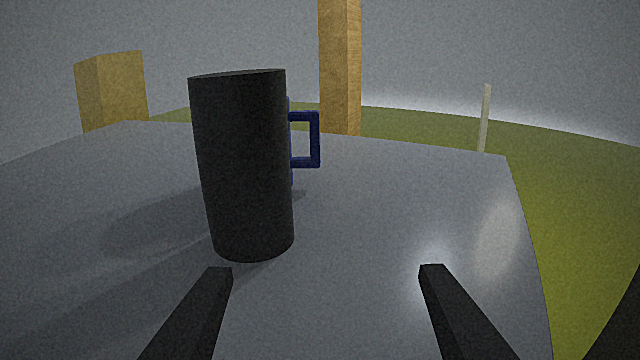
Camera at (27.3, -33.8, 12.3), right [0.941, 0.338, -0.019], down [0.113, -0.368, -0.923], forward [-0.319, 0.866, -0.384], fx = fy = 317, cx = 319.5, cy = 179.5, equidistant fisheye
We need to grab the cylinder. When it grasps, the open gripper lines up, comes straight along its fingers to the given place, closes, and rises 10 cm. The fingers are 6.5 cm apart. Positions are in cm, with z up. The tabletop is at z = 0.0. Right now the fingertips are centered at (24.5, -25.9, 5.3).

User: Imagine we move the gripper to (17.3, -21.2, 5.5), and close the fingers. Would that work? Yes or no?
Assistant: No

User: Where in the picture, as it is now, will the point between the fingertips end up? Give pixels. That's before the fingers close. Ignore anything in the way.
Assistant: (226, 189)

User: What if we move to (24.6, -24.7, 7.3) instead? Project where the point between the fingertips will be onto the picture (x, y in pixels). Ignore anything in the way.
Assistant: (336, 208)

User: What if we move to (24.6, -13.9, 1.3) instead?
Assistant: (380, 215)

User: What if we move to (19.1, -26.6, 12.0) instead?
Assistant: (154, 77)

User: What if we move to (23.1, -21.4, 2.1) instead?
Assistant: (327, 263)

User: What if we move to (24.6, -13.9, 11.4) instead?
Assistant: (387, 70)

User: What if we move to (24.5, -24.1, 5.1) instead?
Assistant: (340, 252)

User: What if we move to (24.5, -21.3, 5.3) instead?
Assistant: (357, 213)

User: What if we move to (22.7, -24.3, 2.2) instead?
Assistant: (298, 296)
